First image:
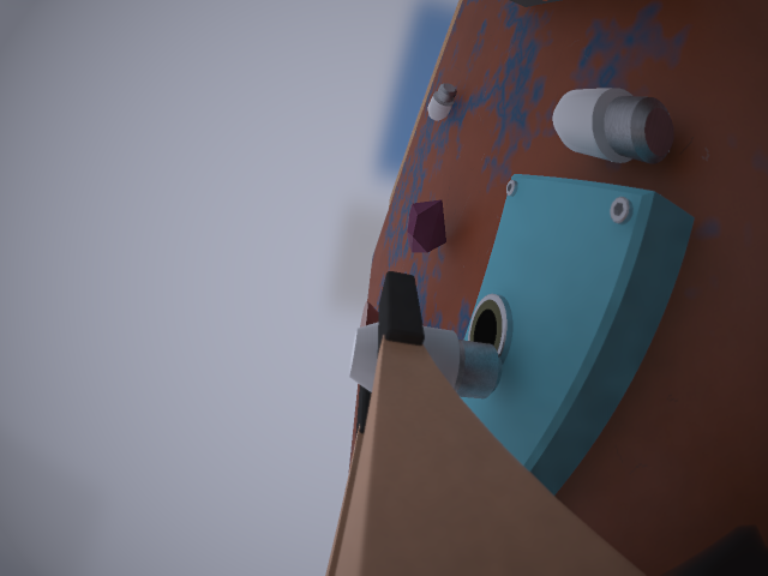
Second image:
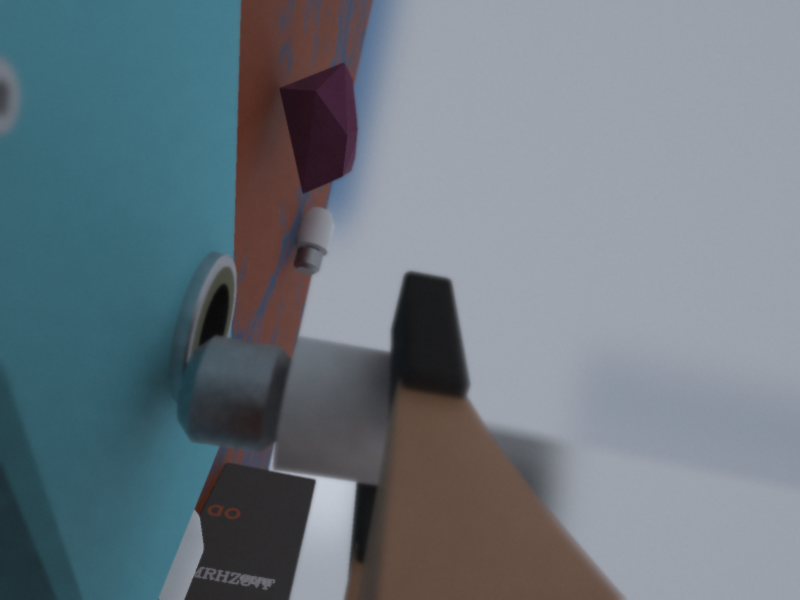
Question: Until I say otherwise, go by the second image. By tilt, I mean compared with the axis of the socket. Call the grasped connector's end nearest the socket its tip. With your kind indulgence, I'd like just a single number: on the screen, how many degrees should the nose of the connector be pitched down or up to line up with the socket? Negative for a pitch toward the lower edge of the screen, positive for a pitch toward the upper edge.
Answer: +2°

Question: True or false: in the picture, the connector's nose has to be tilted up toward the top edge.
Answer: True

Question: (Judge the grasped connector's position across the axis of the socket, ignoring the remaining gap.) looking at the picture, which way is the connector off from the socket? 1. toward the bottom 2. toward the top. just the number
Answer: 1

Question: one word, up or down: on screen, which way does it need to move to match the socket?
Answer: up

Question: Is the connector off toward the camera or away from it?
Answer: toward

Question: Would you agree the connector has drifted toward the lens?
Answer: Yes
